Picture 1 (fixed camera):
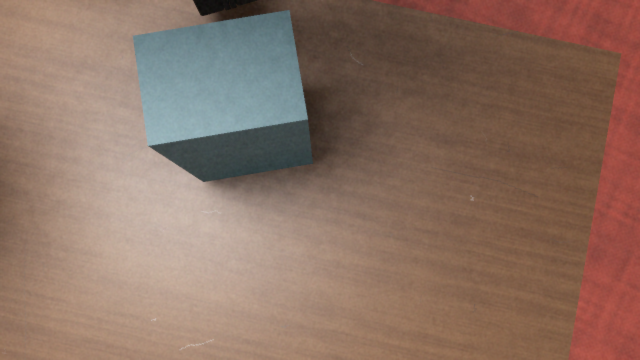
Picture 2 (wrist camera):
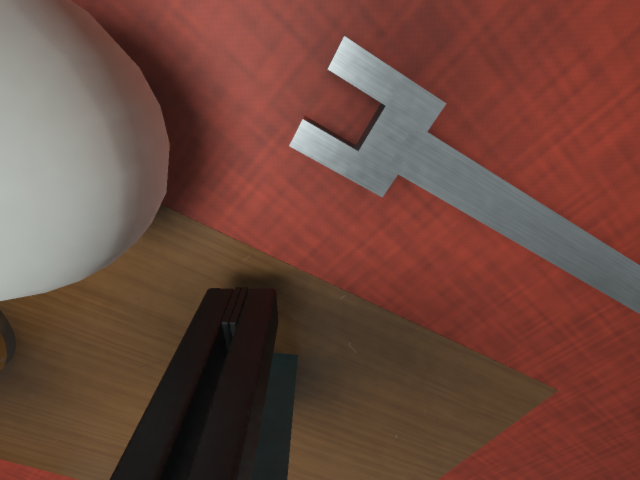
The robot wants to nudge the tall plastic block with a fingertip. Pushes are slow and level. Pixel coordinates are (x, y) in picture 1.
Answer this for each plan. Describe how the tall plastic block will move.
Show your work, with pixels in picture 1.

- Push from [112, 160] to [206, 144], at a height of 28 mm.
Center of mass: [238, 111]
Looking along the push, its line passes 7 mm right of the center of mass.
Pushing on the right turns it counterclockwise.
Answer: It slides, and turns counterclockwise by about 10° (seen from above).
